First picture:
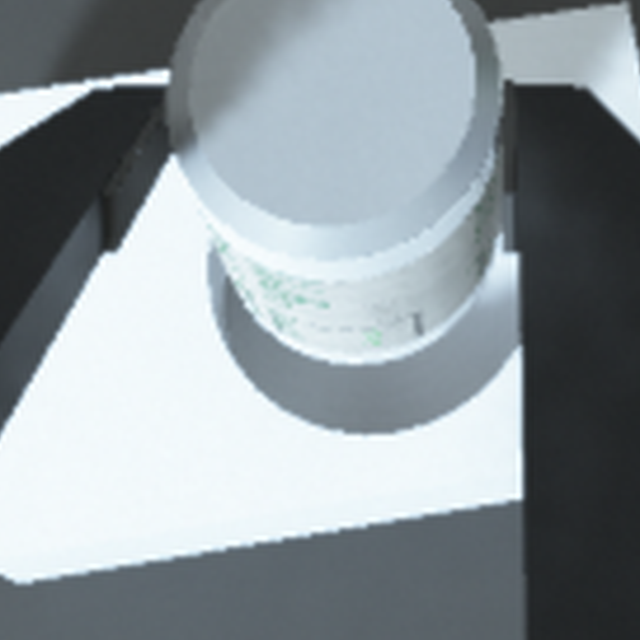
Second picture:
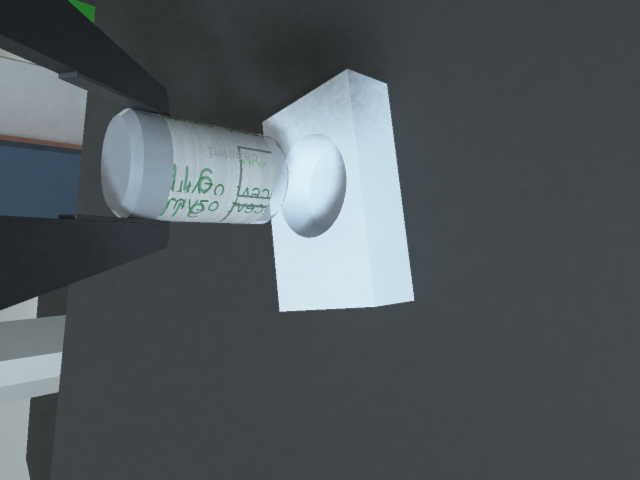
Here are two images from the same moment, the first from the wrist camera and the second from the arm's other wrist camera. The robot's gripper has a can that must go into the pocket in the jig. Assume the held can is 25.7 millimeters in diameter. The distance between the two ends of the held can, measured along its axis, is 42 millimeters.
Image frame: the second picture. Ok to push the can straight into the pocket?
Yes. It's lined up and straight, so push it straight in.
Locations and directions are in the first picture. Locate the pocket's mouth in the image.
(374, 257)
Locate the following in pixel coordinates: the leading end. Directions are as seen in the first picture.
(363, 223)
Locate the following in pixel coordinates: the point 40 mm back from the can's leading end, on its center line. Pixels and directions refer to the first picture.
(334, 90)
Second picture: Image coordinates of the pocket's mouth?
(309, 186)
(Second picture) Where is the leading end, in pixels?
(266, 180)
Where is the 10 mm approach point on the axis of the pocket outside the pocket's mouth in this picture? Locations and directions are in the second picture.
(285, 183)
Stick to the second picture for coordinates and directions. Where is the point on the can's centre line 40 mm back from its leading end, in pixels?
(125, 164)
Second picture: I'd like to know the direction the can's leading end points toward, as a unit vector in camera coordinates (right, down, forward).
[0.74, 0.00, 0.67]
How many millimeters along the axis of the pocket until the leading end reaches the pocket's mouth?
17.9 mm
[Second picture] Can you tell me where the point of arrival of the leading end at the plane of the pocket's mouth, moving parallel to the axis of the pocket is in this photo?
(311, 186)
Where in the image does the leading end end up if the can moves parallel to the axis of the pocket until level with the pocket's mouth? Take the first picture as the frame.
(373, 268)
